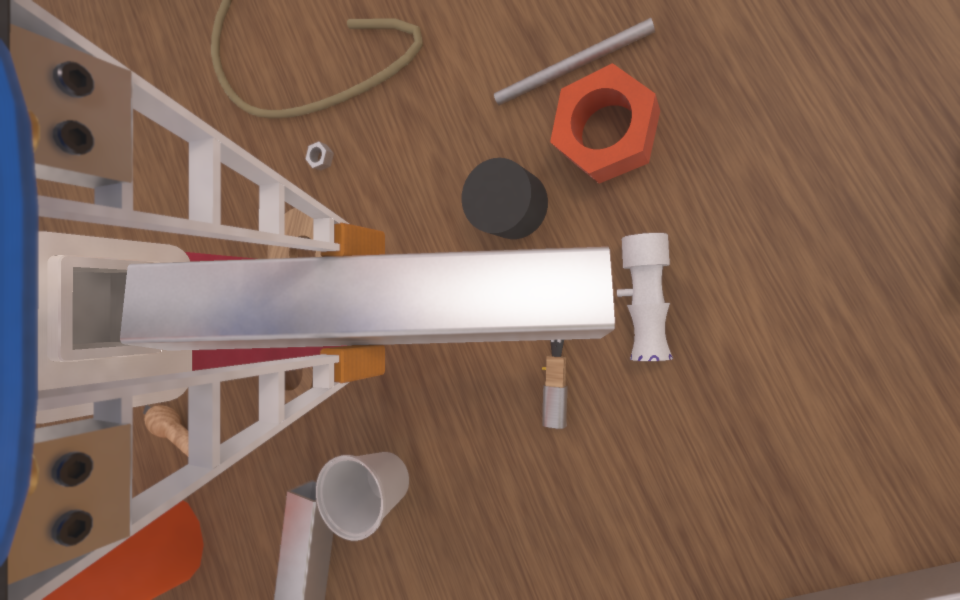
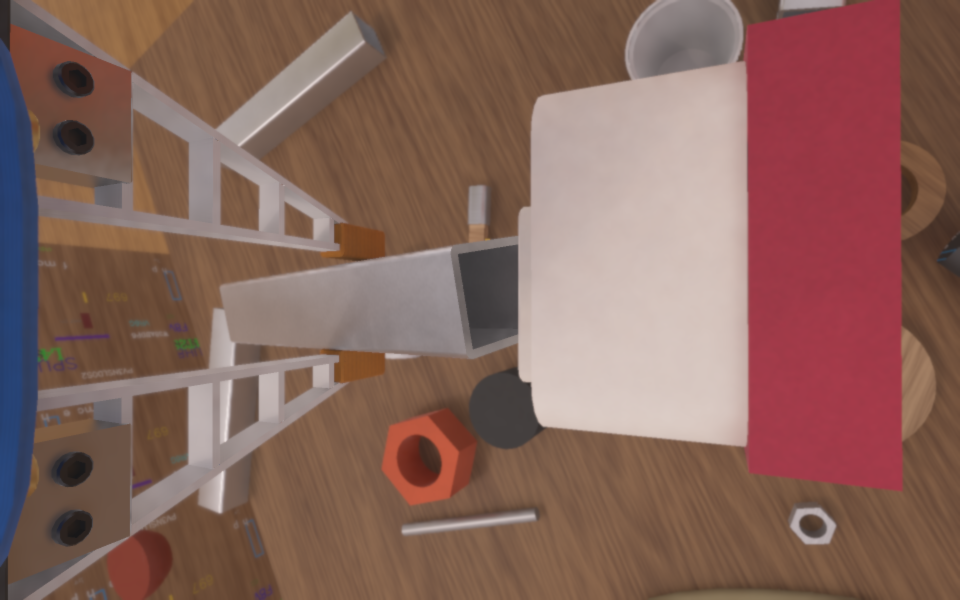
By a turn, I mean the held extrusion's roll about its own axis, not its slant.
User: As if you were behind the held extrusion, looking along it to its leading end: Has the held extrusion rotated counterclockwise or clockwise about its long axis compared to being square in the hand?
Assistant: clockwise
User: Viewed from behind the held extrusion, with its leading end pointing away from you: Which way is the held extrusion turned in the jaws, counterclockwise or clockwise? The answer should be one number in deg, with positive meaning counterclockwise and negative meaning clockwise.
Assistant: -10
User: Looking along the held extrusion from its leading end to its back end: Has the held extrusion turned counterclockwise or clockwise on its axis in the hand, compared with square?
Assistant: counterclockwise
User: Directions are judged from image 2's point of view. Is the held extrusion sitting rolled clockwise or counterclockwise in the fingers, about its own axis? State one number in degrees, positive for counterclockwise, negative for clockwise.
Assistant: +10
